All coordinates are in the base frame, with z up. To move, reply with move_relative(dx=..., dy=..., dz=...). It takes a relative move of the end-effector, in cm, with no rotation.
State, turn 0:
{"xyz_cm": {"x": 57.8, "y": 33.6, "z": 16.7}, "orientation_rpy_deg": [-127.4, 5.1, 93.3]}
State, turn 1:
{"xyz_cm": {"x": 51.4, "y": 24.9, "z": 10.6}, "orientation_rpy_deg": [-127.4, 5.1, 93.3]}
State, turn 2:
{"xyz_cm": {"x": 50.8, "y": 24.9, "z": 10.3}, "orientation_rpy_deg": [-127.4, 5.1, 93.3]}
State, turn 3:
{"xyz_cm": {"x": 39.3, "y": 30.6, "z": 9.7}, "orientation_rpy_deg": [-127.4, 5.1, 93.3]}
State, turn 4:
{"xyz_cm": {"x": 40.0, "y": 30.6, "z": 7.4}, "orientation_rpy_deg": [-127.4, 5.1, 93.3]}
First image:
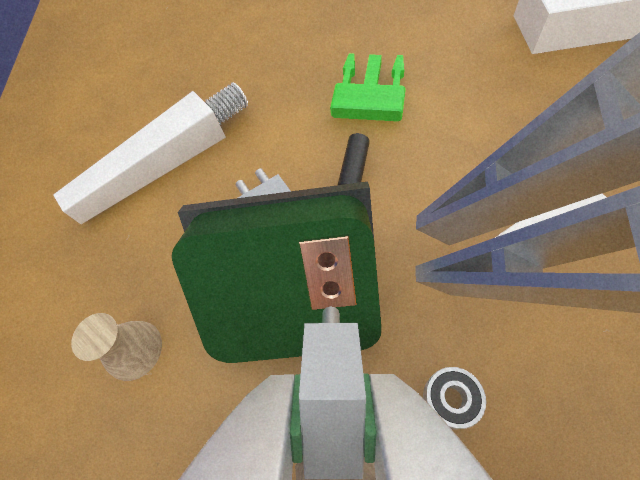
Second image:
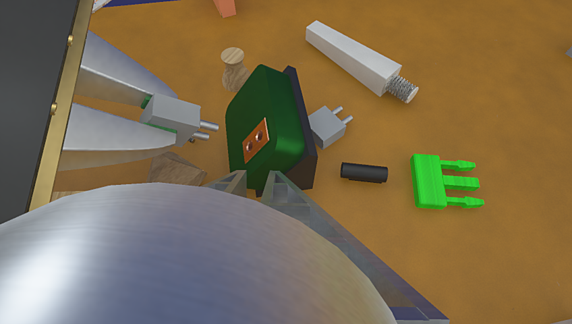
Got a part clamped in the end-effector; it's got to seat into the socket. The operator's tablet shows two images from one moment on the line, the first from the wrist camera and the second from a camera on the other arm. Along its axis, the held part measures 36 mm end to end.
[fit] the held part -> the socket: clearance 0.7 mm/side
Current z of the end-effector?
7.4
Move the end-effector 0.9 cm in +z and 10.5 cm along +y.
move_relative(dx=0.0, dy=10.5, dz=0.9)
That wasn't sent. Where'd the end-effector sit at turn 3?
{"x": 39.3, "y": 30.6, "z": 9.7}
